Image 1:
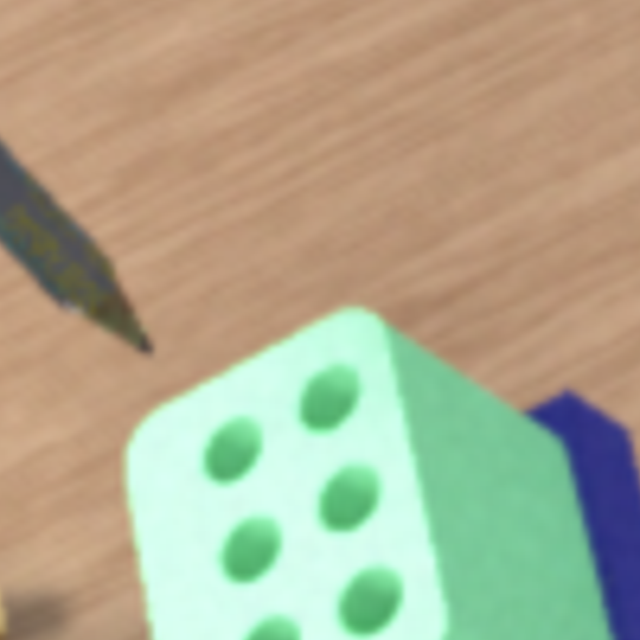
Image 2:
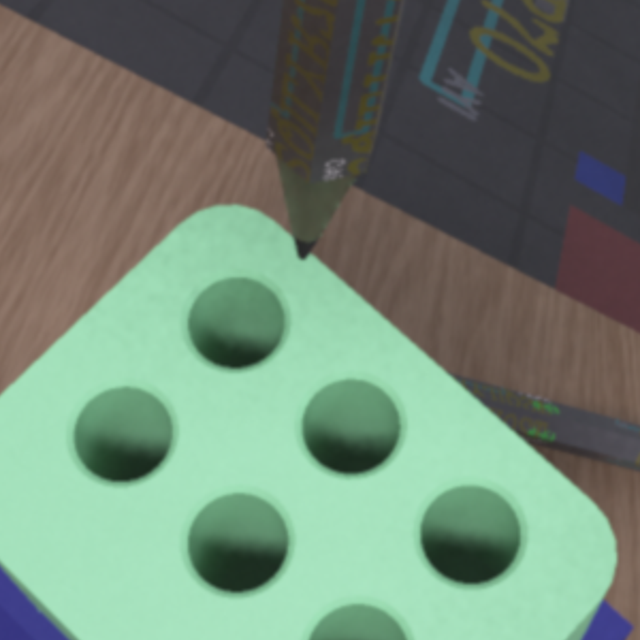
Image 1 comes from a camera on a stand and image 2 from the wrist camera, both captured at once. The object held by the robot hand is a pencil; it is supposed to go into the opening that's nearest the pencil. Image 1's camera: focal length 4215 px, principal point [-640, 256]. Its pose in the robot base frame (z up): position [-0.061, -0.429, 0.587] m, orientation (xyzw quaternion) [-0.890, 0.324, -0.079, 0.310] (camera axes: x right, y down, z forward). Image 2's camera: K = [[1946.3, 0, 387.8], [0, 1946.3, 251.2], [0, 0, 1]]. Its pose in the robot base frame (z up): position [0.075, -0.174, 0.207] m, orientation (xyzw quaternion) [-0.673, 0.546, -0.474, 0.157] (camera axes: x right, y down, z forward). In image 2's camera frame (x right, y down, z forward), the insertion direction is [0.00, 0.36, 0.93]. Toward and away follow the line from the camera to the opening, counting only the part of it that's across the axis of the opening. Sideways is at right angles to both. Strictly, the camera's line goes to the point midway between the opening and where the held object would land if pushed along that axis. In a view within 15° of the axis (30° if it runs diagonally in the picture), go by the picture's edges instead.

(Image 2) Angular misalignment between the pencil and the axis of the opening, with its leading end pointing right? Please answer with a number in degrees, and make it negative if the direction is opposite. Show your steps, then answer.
Leading end at [302, 255]
30 mm back along its center line: [336, 49]
If it were straight, that would be at [285, 104]
The difference has a component of 56.2 px right
At about 13.94 px/mm, that's 56.2 / 13.94 = 4.0 mm
Its back end leans asin(4.0 / 30) = 8° that way, so its leading end points left
Final answer: -8

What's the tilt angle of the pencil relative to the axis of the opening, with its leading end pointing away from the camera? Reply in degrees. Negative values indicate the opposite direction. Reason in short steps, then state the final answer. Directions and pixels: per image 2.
Leading end at [302, 255]
30 mm back along its center line: [336, 49]
If it were straight, that would be at [285, 104]
The difference has a component of 54.3 px farther from the camera
At about 12.54 px/mm, that's 54.3 / 12.54 = 4.3 mm
Its back end leans asin(4.3 / 30) = 8° that way, so its leading end points closer to the camera
Final answer: -8

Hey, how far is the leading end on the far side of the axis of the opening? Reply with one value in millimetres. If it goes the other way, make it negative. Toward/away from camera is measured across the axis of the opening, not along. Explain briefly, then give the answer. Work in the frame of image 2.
Image 2: leading end at [302, 255], opening at [350, 424]
Image 1: leading end at [151, 353], opening at [347, 495]
Let g be the gap along the axis, d the offset away from image 2's camera, and s the offset to the right in image 2
s ≈ -3.1 mm
In image 2 it looks 14.7 mm out along the axis: 0.28 g + 0.96 d + 0.03 s = 14.7
In image 1 it looks 31.8 mm out along the axis: 0.68 g + 0.13 d - 0.72 s = 31.8
Solving: g = 42.9 mm, d = 2.9 mm
Final answer: +2.9

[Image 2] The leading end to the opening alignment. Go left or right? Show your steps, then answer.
Leading end at [302, 255], opening at [350, 424]
Gap along the axis ≈ 42.7 mm
Pushed straight in, it lands at [319, 399]
Its miss has a component of 29.4 px left
Scale that way ≈ 9.46 px/mm
Offset = 29.4 / 9.46 = 3.1 mm
Final answer: right
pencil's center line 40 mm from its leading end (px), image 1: [10, 204]
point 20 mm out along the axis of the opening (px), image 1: [260, 442]
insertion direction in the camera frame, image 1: [0.73, 0.40, 0.56]
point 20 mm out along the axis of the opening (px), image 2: [347, 366]
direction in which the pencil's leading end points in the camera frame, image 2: [-0.12, 0.50, 0.86]
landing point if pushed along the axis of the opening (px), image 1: [340, 471]

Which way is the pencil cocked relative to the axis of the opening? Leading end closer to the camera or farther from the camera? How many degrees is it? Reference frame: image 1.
farther, 6 degrees

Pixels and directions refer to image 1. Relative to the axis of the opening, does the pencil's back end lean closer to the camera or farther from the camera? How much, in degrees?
closer, 6 degrees
